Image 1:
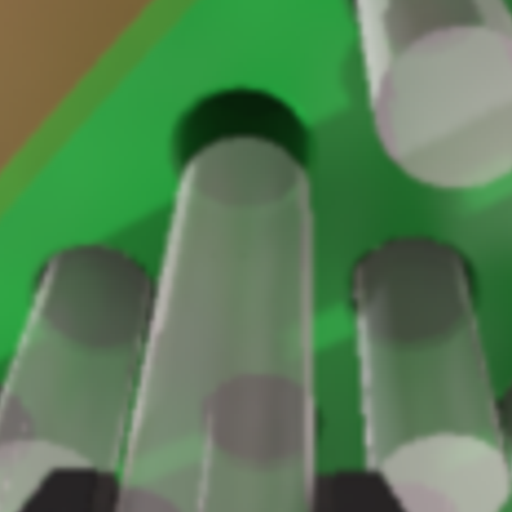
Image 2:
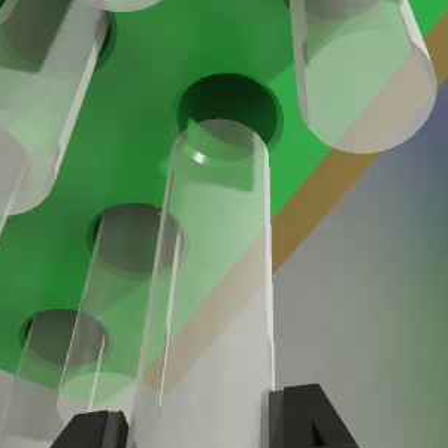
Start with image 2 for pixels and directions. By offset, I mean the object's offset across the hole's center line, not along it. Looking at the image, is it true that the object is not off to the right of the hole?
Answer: Yes

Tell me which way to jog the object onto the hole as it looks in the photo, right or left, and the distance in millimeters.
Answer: Right, 0.8 millimeters

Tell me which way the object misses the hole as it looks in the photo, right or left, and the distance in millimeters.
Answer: Left, 0.8 millimeters
